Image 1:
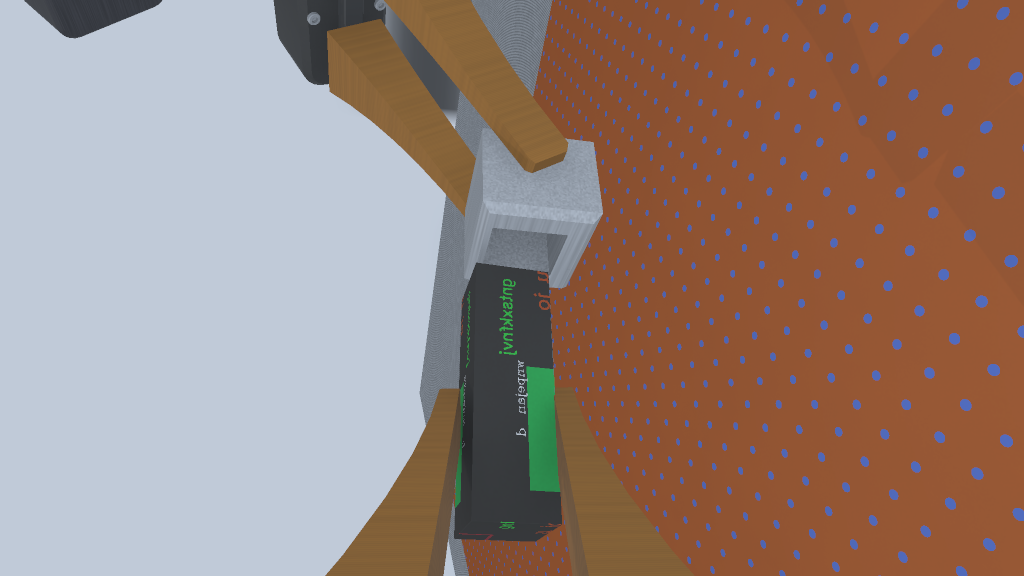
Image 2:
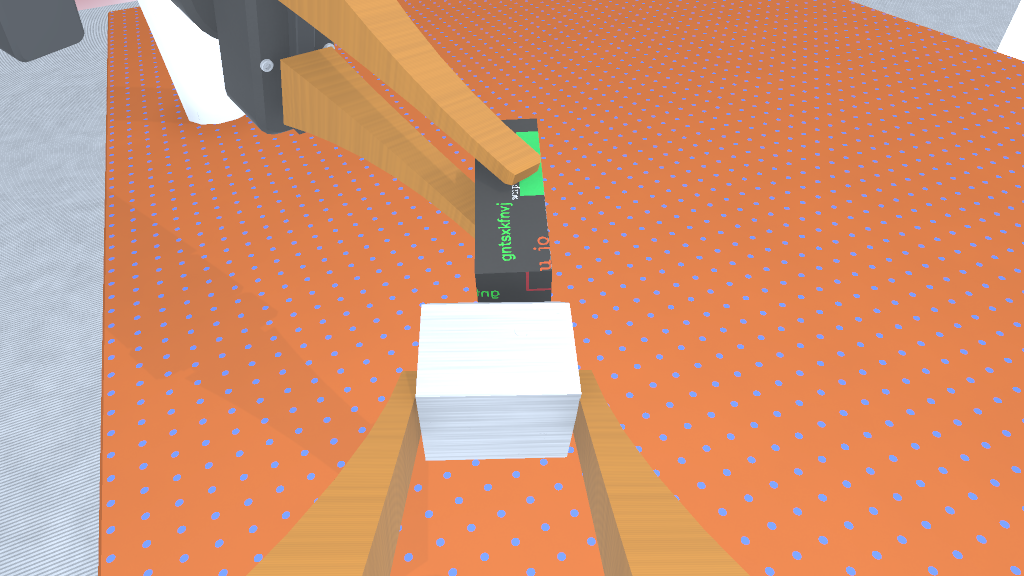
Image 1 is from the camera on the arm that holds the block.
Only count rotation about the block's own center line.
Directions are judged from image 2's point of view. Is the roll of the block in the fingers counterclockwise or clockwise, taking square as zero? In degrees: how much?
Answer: Counterclockwise, 15 degrees
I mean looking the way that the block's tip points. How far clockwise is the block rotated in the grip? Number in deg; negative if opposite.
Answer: 15
